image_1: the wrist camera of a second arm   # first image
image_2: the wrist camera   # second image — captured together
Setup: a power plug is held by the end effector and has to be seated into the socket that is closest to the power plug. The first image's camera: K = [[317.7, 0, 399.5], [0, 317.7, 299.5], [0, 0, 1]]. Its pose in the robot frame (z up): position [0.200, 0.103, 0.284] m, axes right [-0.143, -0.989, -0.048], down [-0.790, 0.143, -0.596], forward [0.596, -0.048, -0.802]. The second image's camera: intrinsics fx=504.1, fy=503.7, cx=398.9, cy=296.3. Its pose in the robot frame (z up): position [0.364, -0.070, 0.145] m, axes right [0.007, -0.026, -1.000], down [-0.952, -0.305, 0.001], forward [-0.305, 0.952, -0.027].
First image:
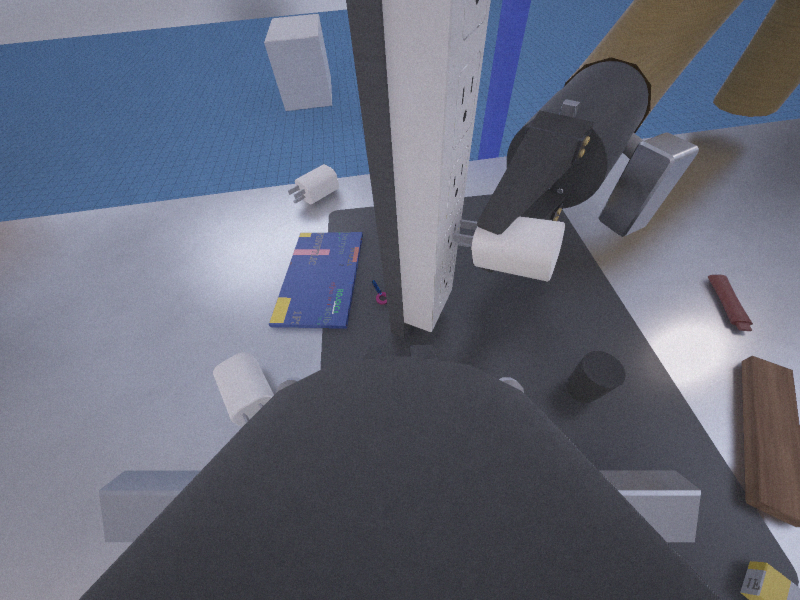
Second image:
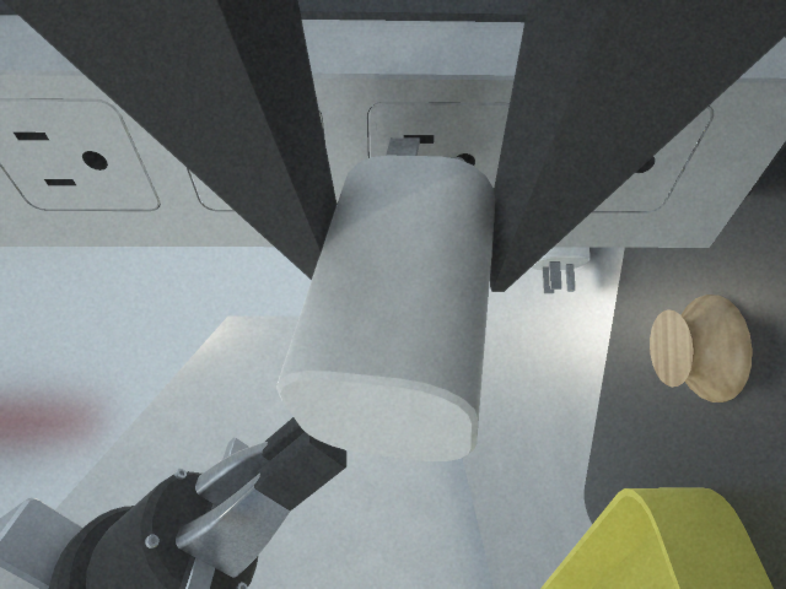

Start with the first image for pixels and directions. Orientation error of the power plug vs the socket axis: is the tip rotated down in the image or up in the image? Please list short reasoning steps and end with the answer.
Tip at [457, 235]
50 mm back along its center line: [534, 248]
If it were straight, that would be at [533, 256]
The difference has a component of 7.2 px up in the image
At about 1.67 px/mm, that's 7.2 / 1.67 = 4.3 mm
Its back end leans asin(4.3 / 50) = 5° that way, so its tip points down in the image
So: Down
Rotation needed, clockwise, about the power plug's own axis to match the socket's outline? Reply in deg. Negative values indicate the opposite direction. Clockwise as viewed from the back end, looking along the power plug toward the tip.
7
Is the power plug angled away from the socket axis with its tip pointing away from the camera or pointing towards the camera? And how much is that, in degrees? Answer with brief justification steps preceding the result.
If it were straight, the power plug would be seen about 79° from end-on
It's seen about 70° from end-on
Its back end leans 79 - 70 = 9° towards the camera, so its tip points away from the camera
So: 9 degrees away
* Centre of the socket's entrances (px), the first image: [451, 239]
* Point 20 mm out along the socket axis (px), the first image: [479, 247]
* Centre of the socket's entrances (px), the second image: [439, 162]
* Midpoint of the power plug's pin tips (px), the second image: [430, 163]
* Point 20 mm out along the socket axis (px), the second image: [445, 221]
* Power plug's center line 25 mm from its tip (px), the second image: [414, 246]
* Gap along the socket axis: 3.5 mm
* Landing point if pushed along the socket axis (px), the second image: [429, 153]
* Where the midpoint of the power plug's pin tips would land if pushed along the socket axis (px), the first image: [452, 234]
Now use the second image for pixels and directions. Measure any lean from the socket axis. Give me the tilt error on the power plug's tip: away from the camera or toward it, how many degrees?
Toward the camera, 2°
